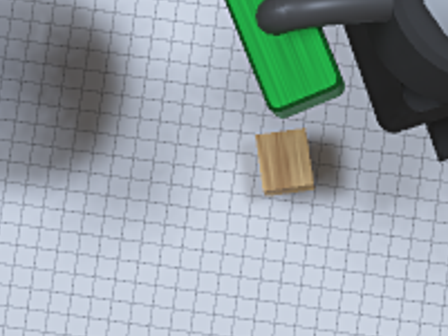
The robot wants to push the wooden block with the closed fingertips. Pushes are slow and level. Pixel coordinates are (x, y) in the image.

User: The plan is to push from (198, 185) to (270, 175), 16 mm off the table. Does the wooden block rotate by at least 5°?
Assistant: Yes
